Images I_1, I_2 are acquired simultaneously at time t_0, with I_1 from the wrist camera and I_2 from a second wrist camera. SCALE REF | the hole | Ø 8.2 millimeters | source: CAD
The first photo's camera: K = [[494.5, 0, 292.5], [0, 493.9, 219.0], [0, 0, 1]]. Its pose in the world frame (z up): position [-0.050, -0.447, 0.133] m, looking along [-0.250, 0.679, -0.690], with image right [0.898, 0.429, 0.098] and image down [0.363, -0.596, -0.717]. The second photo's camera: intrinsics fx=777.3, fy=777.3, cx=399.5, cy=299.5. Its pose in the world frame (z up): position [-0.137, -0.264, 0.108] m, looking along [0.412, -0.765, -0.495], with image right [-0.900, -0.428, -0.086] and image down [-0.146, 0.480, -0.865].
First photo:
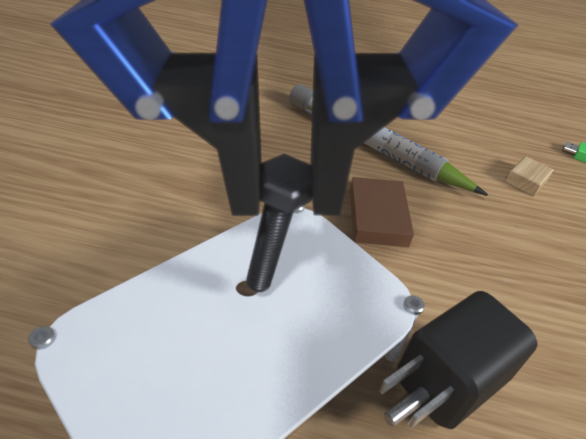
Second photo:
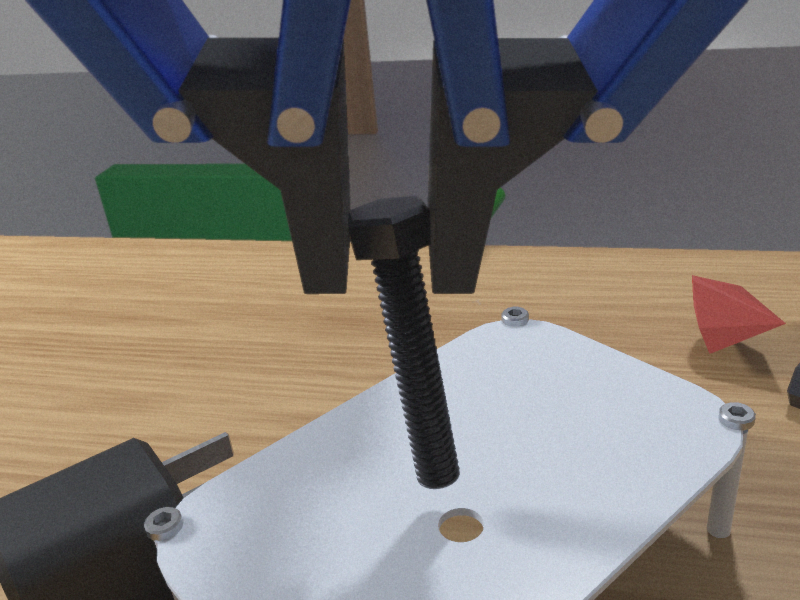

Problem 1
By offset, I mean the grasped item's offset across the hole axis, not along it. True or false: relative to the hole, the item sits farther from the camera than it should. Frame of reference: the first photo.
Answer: False
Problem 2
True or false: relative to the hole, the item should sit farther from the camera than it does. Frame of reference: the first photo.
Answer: True
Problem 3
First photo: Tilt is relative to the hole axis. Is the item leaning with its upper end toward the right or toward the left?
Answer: Its upper end is leaning toward the right.
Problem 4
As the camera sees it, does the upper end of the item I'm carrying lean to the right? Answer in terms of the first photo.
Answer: Yes
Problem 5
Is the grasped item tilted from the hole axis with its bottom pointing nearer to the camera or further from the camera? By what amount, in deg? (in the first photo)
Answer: Further, 8°
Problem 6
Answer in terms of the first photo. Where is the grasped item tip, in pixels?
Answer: (258, 282)
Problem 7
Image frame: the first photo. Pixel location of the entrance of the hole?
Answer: (247, 286)
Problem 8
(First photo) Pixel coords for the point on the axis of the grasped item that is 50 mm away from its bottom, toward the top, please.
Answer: (288, 173)
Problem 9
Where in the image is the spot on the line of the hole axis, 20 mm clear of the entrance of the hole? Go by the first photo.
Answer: (250, 245)
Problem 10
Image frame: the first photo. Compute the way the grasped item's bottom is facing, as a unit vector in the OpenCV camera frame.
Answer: [-0.19, 0.61, 0.77]
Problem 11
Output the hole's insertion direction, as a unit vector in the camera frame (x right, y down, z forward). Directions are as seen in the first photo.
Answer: [-0.10, 0.72, 0.69]
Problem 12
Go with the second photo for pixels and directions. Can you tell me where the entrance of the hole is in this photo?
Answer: (461, 524)
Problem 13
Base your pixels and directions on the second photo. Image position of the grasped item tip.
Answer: (438, 476)
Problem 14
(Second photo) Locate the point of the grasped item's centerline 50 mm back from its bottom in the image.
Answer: (385, 208)
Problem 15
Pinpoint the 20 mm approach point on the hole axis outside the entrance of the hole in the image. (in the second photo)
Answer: (455, 437)
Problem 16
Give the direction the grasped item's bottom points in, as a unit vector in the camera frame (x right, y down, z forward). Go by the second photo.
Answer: [0.18, 0.91, 0.37]
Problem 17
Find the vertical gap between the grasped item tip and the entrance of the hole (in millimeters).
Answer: 7.8 mm
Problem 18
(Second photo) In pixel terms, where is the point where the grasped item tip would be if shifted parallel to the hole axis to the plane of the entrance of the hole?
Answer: (441, 508)
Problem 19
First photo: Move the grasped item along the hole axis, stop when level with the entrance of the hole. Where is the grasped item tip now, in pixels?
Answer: (257, 297)
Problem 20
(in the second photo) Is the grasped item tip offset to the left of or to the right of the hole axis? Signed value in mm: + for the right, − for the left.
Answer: -3.3
